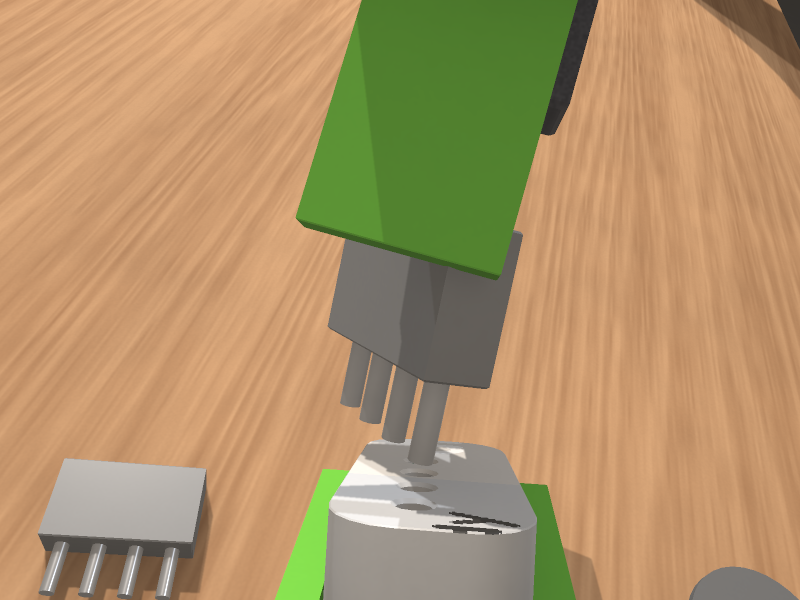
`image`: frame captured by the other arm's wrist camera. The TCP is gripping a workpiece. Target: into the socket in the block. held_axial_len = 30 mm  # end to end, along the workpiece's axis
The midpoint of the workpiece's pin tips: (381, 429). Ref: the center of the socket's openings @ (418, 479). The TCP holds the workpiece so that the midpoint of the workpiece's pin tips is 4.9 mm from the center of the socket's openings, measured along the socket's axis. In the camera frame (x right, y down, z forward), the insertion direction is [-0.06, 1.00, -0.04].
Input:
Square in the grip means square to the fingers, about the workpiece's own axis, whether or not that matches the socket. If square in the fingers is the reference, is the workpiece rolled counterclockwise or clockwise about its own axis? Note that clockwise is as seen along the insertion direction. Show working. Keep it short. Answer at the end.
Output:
Across its leading end, its midline runs from (370, 428) to (391, 430)
Square in the fingers, that would run from (369, 427) to (392, 432)
So it's rolled about 31° counterclockwise
Final answer: Counterclockwise
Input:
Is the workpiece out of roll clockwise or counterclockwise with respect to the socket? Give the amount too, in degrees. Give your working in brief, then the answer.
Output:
Across its leading end, its midline runs from (370, 428) to (391, 430)
Matched to the socket, that would run from (369, 427) to (392, 432)
So it's rolled about 30° counterclockwise
Final answer: Counterclockwise, 30°
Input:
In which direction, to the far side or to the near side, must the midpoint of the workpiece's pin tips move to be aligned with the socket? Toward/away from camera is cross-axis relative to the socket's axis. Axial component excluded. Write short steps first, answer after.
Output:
Leading end at (381, 429), socket at (418, 479)
Gap along the axis ≈ 4.9 mm
Pushed straight in, it lands at (378, 465)
Its miss has a component of 11.8 px to the far side
Scale that way ≈ 1.64 px/mm
Offset = 11.8 / 1.64 = 7.2 mm
Final answer: Near side
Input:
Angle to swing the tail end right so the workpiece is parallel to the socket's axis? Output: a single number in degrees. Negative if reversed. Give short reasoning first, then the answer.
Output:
Leading end at (381, 429)
20 mm back along its center line: (410, 288)
If it were straight, that would be at (389, 286)
The difference has a component of 21.7 px right
At about 7.22 px/mm, that's 21.7 / 7.22 = 3.0 mm
Its tail end leans asin(3.0 / 20) = 9° that way, so its leading end points left
Final answer: -9
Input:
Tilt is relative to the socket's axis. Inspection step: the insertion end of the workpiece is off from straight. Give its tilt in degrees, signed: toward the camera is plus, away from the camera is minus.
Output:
-6°
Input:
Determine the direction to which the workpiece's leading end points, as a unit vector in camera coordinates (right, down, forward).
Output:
[-0.21, 0.98, 0.06]
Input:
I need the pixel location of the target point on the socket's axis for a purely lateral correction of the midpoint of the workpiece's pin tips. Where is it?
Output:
(420, 440)
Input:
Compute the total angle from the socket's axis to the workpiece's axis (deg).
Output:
10°
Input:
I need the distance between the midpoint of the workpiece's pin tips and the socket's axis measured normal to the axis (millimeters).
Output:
8.9 mm
